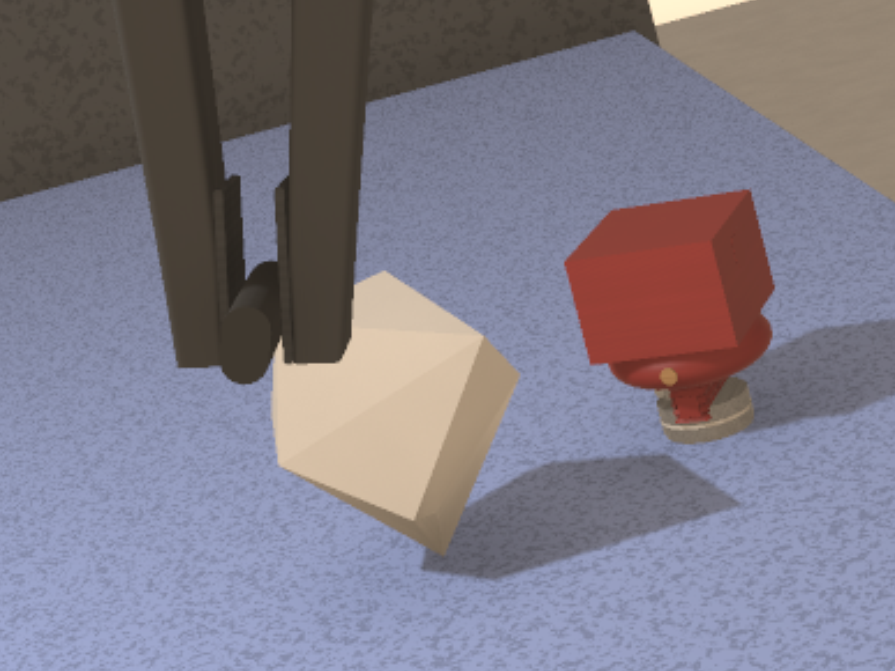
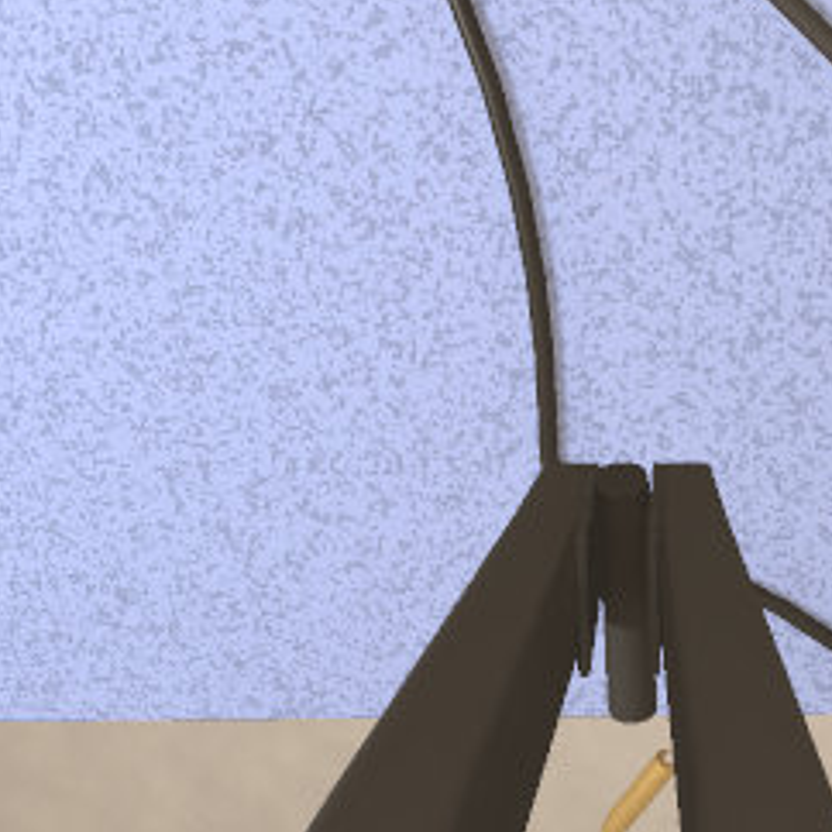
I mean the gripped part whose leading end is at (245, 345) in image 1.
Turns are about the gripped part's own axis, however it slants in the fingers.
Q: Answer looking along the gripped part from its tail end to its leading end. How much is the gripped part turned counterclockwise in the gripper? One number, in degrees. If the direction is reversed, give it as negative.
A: 8
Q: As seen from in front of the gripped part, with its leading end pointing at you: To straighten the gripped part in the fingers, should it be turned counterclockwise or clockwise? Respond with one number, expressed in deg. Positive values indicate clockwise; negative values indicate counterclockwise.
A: -8
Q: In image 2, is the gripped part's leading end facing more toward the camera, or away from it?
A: away
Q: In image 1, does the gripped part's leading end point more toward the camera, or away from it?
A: toward
